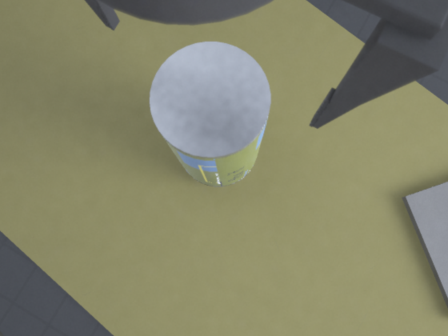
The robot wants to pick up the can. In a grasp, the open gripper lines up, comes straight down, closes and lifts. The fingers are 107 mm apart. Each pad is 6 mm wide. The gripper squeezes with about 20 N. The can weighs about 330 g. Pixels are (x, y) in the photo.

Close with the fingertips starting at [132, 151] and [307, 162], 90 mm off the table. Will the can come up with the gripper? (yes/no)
no
